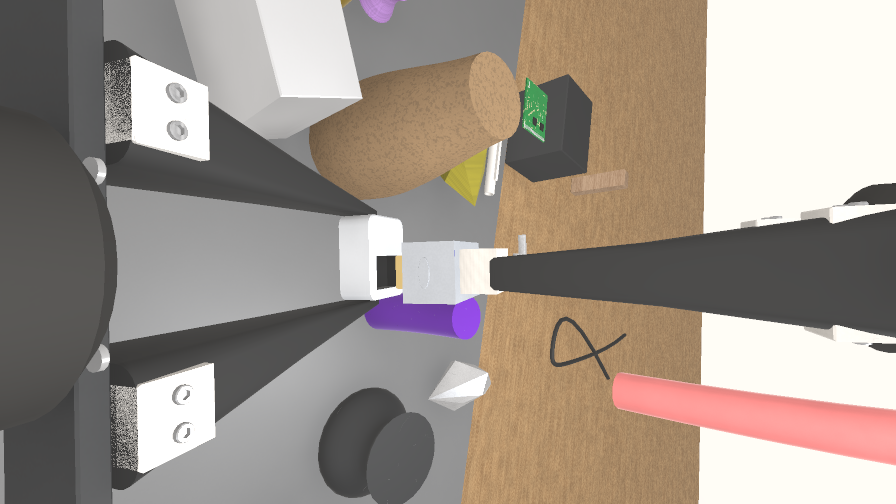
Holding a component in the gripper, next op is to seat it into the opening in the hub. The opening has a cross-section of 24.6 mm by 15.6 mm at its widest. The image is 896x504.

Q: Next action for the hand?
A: It's lined up and straight, so guide it straight in.
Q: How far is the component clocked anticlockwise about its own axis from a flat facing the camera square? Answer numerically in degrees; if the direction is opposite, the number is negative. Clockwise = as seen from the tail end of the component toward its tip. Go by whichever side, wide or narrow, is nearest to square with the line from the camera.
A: 2
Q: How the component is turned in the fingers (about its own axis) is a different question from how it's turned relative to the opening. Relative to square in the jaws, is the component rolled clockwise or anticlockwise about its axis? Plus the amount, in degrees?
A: 0 deg
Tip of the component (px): [406, 271]
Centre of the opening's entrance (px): [389, 271]
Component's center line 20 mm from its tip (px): [445, 270]
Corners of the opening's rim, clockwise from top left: [376, 255], [399, 255], [400, 285], [377, 290]
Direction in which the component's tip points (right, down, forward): [-0.95, 0.03, 0.31]
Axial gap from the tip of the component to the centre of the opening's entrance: 9.1 mm
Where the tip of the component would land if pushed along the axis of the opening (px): [389, 271]
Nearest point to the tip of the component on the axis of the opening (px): [406, 271]
